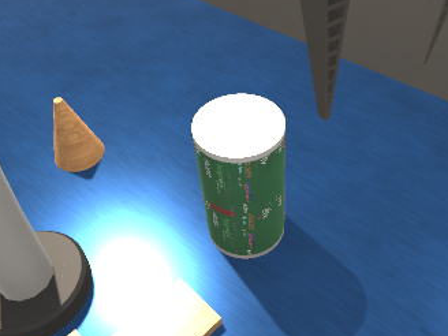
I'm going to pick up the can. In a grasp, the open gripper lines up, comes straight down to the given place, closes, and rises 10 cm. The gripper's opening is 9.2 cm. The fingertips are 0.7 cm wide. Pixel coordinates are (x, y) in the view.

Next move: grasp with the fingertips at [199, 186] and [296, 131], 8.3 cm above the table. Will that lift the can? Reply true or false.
true
